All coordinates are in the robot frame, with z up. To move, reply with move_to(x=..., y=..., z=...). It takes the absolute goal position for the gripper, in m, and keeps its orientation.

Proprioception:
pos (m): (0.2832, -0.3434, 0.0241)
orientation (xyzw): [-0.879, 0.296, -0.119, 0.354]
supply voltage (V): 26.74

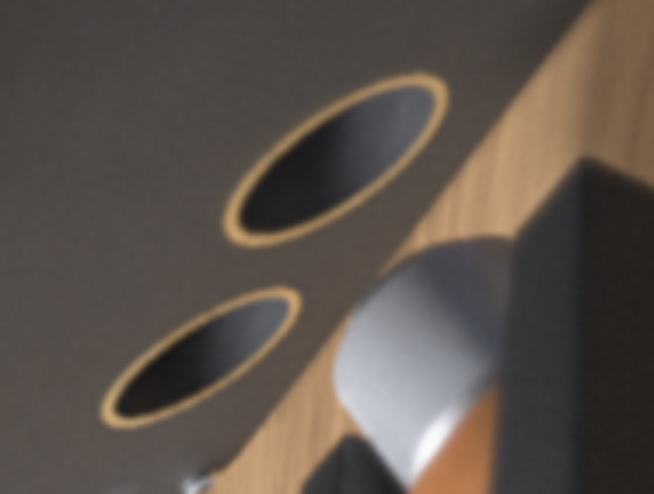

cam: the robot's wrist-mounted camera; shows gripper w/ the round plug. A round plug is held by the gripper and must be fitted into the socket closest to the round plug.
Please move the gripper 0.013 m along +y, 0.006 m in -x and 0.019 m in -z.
move_to(x=0.2772, y=-0.3304, z=0.0051)
